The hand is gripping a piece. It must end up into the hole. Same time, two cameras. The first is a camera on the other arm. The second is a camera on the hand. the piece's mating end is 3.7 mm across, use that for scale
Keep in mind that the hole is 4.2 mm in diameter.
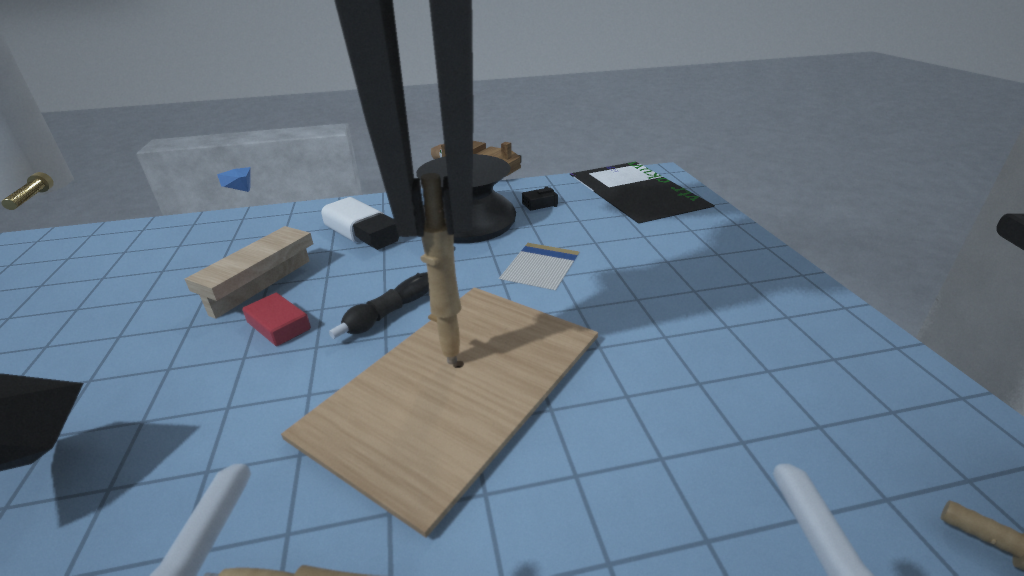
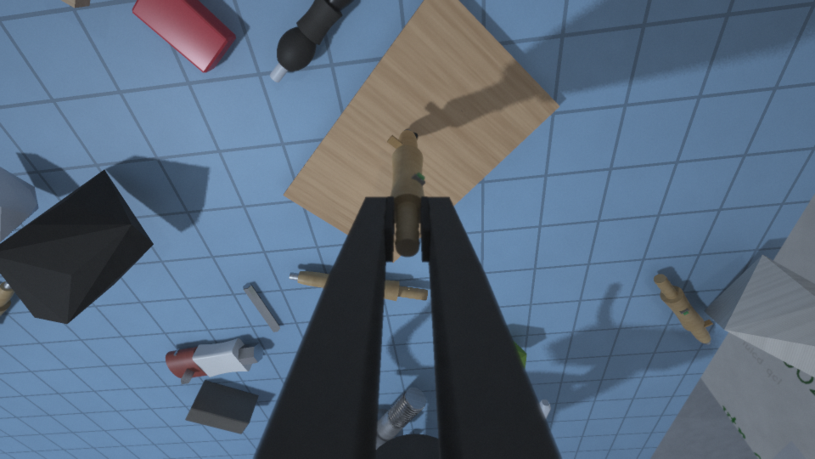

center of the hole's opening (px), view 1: [458, 364]
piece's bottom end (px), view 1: [452, 361]
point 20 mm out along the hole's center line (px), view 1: [453, 321]
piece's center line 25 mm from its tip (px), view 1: [445, 307]
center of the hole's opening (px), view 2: [413, 137]
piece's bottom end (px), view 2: [407, 133]
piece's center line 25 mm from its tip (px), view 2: [407, 160]
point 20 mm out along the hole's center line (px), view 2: [413, 158]
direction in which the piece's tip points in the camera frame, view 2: [0.00, -0.59, 0.81]
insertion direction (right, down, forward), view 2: [0.00, -0.59, 0.81]
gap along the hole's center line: 0 mm
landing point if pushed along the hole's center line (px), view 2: [407, 133]
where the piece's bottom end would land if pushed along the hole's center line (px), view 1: [452, 361]

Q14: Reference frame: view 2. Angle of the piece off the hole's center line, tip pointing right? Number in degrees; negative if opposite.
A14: 0

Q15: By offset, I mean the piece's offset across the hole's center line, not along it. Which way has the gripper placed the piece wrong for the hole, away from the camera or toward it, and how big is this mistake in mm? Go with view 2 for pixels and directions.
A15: Toward the camera, 2 mm.

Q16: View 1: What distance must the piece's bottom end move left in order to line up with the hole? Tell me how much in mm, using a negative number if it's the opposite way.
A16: -2

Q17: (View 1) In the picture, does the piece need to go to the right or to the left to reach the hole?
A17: It needs to go to the right.
